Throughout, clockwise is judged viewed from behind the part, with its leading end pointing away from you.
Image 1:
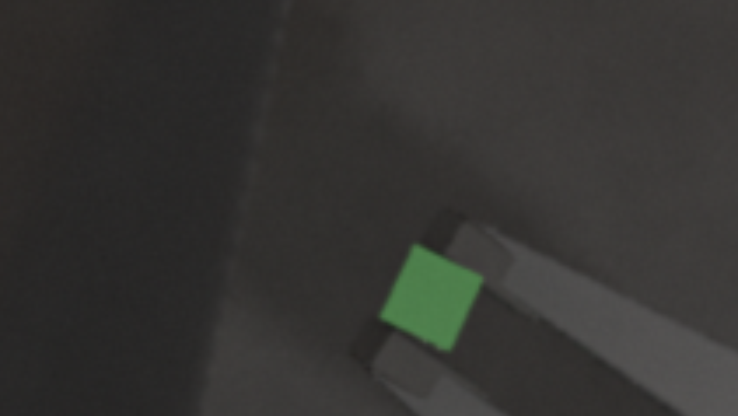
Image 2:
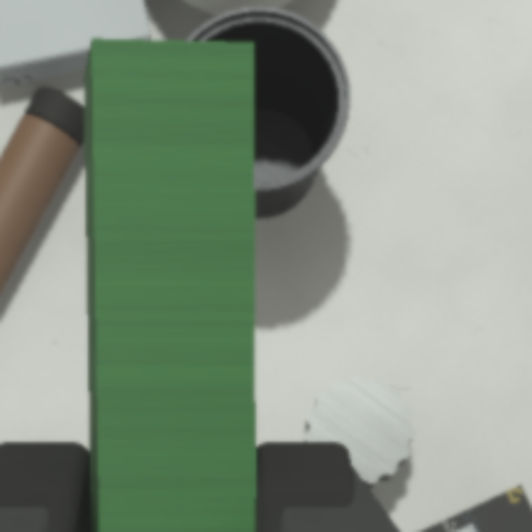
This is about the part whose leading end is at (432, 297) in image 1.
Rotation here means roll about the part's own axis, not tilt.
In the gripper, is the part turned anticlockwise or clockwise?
clockwise
